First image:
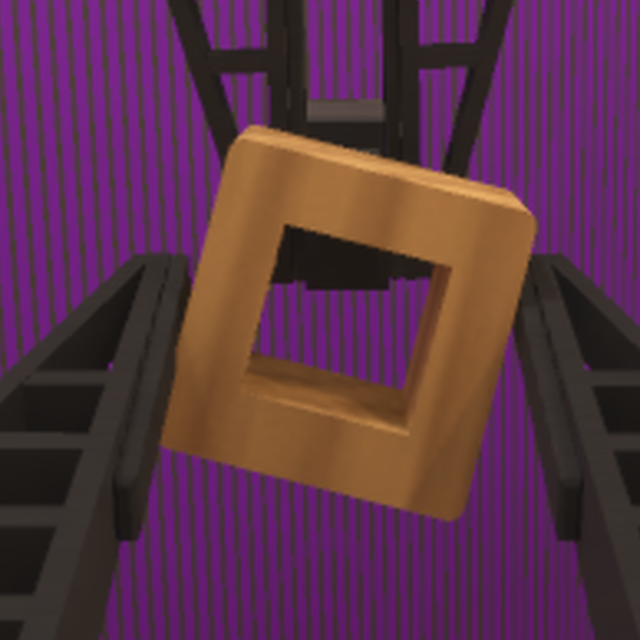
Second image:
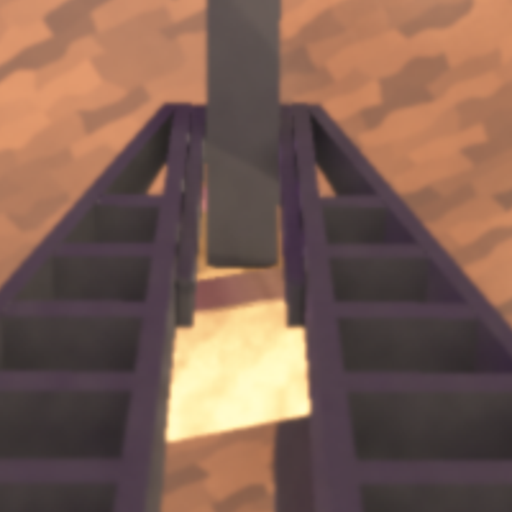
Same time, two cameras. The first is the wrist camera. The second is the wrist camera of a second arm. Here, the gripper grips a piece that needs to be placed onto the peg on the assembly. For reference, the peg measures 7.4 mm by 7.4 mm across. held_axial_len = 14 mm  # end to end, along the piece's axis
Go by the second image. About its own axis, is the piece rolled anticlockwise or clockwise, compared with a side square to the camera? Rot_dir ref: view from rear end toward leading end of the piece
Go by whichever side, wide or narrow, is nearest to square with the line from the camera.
clockwise
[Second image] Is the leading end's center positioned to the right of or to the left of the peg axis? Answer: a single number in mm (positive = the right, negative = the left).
-0.2
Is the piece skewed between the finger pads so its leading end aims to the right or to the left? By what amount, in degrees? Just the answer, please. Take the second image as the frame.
0°
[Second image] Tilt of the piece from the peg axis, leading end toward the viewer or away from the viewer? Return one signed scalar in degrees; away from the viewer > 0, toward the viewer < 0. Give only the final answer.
0
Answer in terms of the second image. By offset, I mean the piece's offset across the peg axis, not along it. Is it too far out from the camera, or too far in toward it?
Too far out from the camera, 3.9 mm.
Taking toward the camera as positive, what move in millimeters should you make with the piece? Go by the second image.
3.9 mm
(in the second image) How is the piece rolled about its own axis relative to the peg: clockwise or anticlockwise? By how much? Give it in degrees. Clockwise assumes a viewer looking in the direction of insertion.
clockwise, 14°
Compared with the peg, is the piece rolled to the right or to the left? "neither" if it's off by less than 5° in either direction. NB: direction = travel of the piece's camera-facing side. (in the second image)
right
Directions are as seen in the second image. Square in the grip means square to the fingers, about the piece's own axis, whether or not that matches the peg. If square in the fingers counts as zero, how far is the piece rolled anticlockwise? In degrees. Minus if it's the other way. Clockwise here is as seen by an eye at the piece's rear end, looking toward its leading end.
-14
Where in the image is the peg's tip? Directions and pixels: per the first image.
(347, 250)
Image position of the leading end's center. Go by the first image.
(347, 295)
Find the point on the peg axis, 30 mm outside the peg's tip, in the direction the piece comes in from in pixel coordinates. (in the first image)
(346, 325)
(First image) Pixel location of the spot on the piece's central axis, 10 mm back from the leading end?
(346, 319)
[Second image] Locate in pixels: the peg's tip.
(240, 255)
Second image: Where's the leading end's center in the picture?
(239, 237)
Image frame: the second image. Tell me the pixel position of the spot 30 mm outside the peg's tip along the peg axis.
(239, 497)
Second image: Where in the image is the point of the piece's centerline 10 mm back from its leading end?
(239, 319)
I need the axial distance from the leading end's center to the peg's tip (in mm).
0.1 mm
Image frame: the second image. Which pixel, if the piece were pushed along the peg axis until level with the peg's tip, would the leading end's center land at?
(239, 236)
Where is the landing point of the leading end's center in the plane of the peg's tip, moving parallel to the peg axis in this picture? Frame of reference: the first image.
(347, 294)
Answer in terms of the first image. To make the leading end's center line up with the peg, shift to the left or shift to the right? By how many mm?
right, 0.1 mm
